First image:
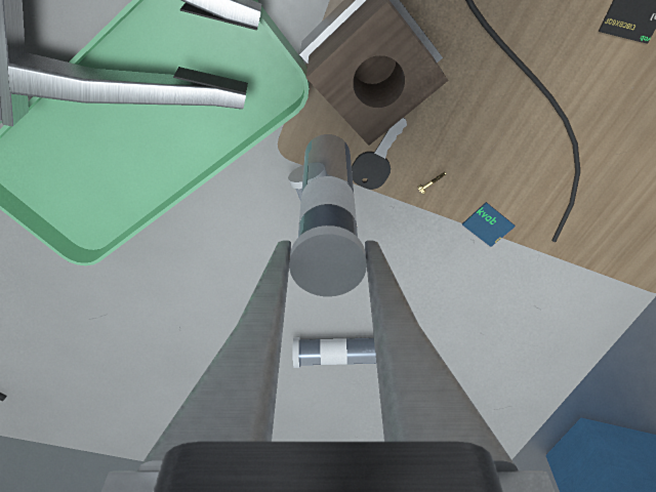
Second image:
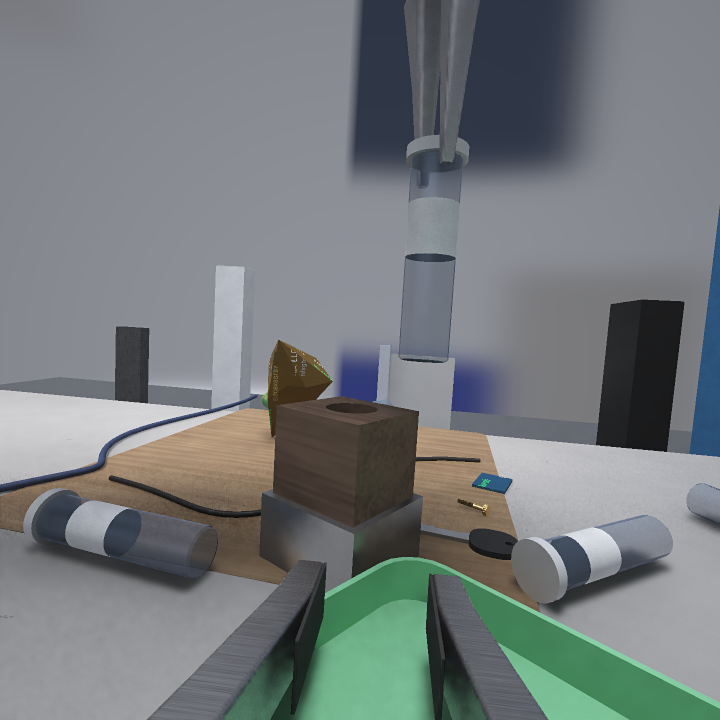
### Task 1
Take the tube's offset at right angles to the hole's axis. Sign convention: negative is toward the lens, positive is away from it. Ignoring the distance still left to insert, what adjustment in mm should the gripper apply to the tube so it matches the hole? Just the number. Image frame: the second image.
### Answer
18.4
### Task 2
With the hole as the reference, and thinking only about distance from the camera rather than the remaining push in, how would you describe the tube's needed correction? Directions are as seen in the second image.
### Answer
Further from the camera
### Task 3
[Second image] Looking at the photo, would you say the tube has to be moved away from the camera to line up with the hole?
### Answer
Yes
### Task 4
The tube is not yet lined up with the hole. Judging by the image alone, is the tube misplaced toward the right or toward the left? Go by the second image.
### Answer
Toward the right
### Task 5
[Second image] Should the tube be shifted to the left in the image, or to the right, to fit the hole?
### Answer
It should be shifted to the left.
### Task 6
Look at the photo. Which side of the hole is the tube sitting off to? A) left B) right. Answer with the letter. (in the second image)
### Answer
B
